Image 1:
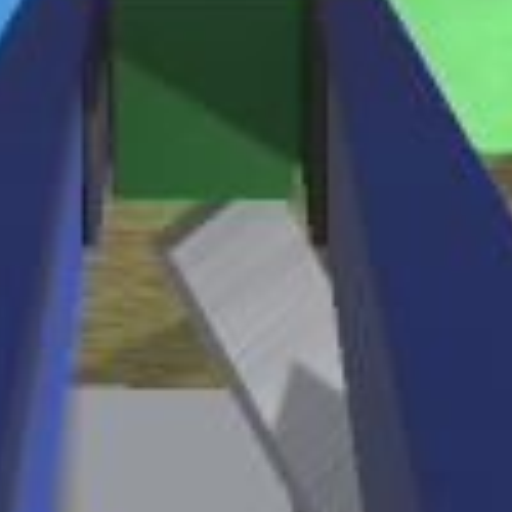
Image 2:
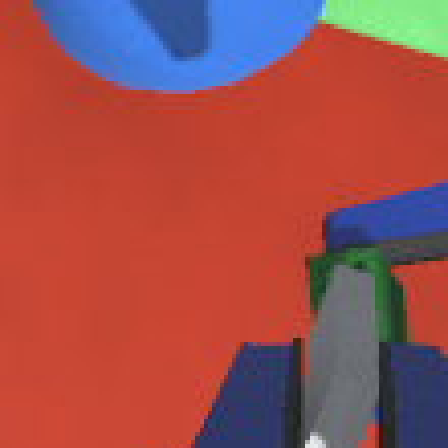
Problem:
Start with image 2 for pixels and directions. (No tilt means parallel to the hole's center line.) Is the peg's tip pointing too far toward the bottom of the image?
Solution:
No
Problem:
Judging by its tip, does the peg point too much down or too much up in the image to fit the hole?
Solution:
up
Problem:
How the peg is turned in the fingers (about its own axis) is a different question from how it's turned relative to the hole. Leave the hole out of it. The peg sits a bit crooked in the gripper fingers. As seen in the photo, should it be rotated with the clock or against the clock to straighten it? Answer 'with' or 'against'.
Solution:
against
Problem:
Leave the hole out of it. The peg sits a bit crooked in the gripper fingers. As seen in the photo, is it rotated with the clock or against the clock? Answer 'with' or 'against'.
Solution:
with
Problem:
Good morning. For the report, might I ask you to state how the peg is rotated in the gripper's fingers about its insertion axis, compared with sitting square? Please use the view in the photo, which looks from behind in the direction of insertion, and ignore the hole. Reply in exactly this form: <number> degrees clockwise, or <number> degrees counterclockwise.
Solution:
20 degrees clockwise
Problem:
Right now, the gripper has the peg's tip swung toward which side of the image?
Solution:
Left
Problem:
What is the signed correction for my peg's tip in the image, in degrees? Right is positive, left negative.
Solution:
8°
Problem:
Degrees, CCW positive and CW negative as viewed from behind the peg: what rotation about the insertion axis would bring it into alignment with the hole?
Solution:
30°
